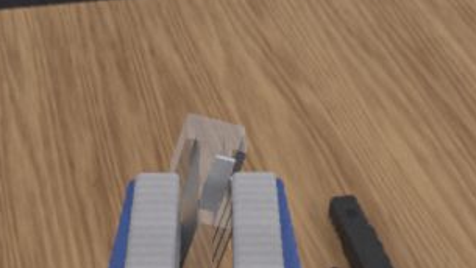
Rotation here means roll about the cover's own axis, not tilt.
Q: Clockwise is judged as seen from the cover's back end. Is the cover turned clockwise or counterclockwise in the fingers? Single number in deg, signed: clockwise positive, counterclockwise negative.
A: 17.5

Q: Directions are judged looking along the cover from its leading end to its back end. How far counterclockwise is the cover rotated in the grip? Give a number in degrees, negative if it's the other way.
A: 17.5
